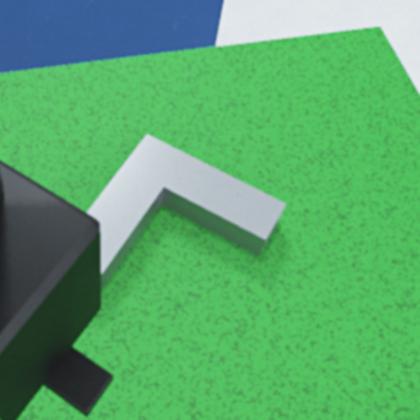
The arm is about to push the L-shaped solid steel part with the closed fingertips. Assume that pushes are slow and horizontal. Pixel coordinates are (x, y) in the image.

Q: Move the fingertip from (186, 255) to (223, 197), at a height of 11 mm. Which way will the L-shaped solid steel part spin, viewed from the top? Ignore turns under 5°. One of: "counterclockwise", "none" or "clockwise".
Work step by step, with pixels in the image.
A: In the image, it goes mostly up.
The center of mass is at (163, 208).
The push's line passes right of the center of mass.
Pushing up, right of the center of mass, turns it counterclockwise.
Answer: counterclockwise
